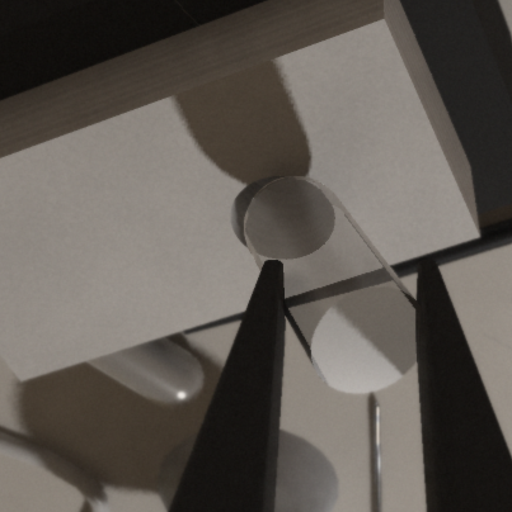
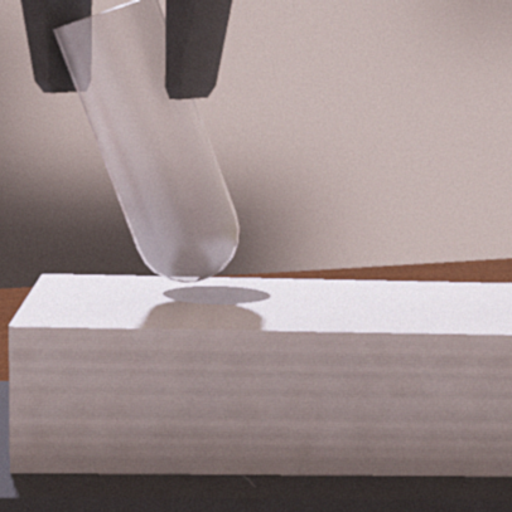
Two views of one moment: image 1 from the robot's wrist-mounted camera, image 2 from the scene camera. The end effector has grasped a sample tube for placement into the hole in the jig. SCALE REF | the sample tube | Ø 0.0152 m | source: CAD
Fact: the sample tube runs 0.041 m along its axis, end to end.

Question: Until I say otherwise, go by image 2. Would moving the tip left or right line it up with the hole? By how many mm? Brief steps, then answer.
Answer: Tip at [204, 278], hole at [217, 294]
Gap along the axis ≈ 3.2 mm
Pushed straight in, it lands at [204, 299]
Its miss has a component of 12.8 px left
Scale that way ≈ 6.75 px/mm
Offset = 12.8 / 6.75 = 1.9 mm
So: Right, 1.9 mm

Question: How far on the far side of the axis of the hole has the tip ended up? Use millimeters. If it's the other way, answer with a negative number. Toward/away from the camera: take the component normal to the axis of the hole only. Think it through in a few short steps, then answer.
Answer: Image 2: tip at [204, 278], hole at [217, 294]
Image 1: tip at [281, 206], hole at [282, 218]
Let g be the gap along the axis, d the offset away from image 2's camera, and s the offset to the right in image 2
s ≈ -1.9 mm
In image 2 it looks 2.4 mm out along the axis: 0.98 g + 0.17 d = 2.4
In image 1 it looks -1.8 mm out along the axis: 0.6 g + 0.71 d + 0.36 s = -1.8
Solving: g = 3.2 mm, d = -4.3 mm
So: -4.3

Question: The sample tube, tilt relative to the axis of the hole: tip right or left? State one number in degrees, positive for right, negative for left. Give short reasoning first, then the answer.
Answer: Tip at [204, 278]
30 mm back along its center line: [131, 83]
If it were straight, that would be at [208, 71]
The difference has a component of 76.0 px left
At about 7.08 px/mm, that's 76.0 / 7.08 = 10.7 mm
Its back end leans asin(10.7 / 30) = 21° that way, so its tip points right
So: 21

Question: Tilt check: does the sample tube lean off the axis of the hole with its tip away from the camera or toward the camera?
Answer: Away
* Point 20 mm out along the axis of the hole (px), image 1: [276, 302]
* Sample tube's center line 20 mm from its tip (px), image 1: [320, 265]
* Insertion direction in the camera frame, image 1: [0.00, -0.59, 0.81]
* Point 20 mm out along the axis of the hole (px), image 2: [219, 161]
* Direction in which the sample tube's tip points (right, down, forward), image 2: [0.32, 0.91, 0.25]
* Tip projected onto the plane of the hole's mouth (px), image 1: [282, 194]

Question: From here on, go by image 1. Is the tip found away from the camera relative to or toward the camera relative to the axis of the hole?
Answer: Toward

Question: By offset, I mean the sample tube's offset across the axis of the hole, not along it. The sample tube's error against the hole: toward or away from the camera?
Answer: Toward
